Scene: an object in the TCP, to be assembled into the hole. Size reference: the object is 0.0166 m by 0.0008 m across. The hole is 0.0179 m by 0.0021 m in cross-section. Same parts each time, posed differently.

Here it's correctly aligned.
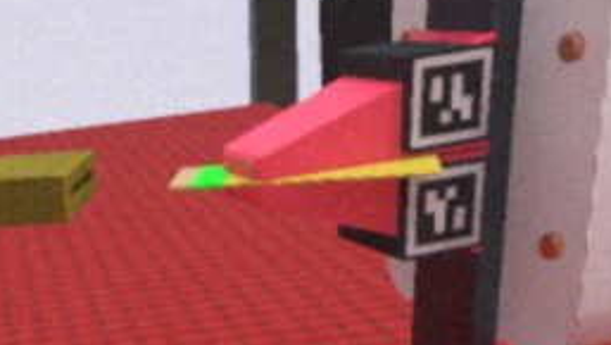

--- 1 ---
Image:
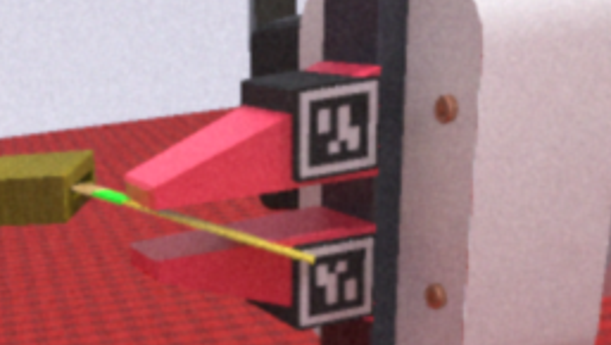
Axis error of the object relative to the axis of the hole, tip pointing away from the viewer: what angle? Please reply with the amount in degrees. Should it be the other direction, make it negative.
-2

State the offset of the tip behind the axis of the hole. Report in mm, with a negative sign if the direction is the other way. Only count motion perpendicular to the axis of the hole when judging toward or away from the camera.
-2.1

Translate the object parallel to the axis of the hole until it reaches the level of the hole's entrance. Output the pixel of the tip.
(79, 186)

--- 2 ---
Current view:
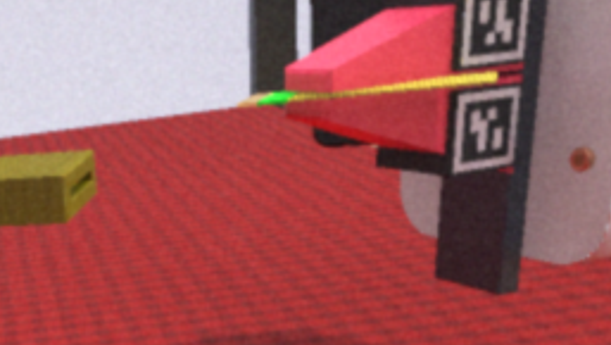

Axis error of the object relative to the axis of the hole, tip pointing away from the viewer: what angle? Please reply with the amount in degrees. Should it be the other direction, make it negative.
+7

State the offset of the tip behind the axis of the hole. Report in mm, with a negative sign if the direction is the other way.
+24.8

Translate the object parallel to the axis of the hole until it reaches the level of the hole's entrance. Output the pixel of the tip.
(107, 112)

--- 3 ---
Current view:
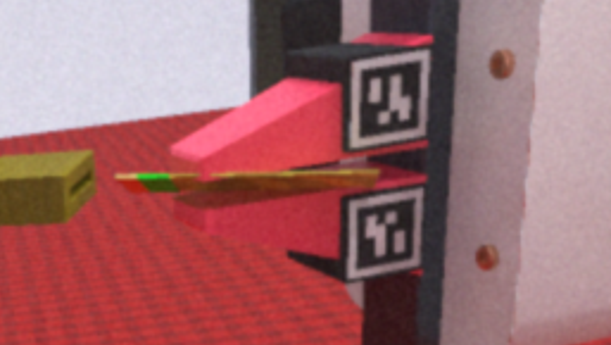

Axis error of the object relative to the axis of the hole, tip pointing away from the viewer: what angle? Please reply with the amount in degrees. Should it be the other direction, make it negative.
-1

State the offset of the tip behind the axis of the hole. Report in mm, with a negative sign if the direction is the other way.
+0.3

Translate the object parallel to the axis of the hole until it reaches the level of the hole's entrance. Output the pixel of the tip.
(82, 186)

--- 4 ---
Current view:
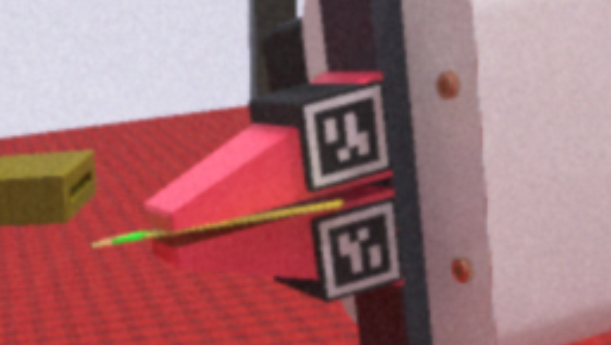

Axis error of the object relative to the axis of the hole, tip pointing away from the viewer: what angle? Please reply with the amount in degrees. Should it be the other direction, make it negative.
+3

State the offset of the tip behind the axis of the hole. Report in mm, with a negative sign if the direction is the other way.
+6.2

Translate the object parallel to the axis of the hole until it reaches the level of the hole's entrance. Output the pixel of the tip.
(90, 242)

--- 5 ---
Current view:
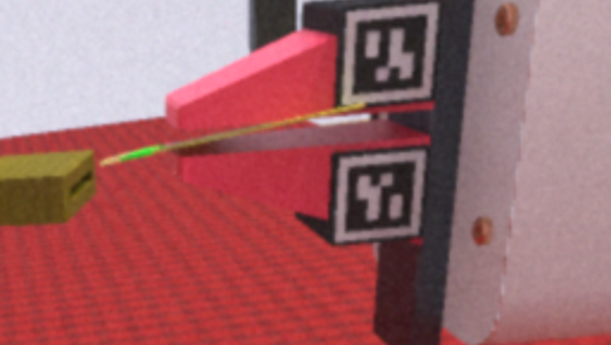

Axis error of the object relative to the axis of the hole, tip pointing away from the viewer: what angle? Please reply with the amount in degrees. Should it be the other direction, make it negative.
+5

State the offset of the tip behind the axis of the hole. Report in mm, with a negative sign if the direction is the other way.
-0.8

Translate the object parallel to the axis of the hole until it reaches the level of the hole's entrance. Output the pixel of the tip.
(79, 161)

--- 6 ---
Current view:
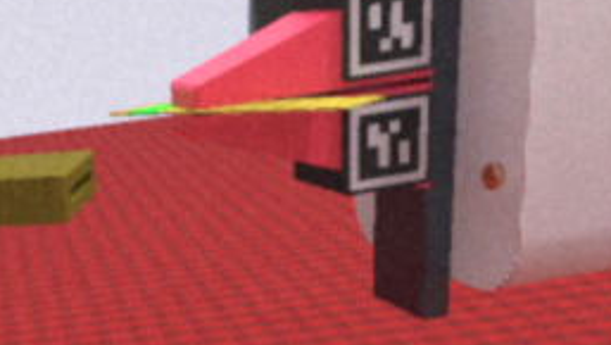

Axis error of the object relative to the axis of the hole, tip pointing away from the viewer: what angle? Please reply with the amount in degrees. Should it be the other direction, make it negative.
+21

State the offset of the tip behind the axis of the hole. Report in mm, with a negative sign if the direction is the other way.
+6.6

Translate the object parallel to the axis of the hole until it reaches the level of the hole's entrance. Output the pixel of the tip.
(86, 113)

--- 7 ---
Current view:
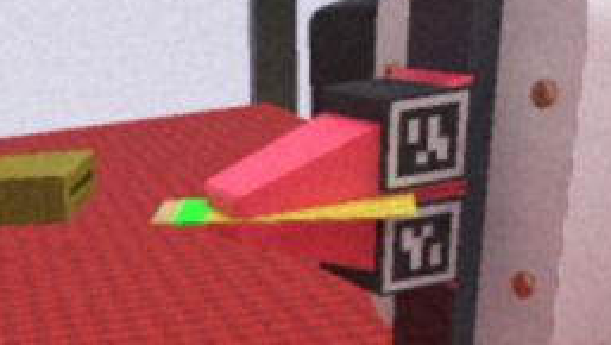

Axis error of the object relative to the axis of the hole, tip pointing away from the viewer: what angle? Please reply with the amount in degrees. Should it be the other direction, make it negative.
0

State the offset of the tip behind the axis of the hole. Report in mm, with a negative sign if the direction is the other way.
+1.2

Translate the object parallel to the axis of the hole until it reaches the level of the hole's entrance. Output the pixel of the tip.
(84, 217)
